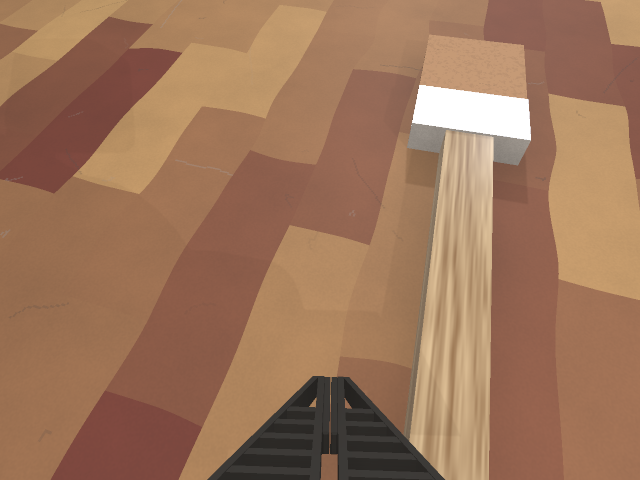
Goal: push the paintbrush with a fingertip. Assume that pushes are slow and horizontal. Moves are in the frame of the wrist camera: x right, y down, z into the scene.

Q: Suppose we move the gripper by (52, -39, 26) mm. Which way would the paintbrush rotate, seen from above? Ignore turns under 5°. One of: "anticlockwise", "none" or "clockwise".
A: anticlockwise
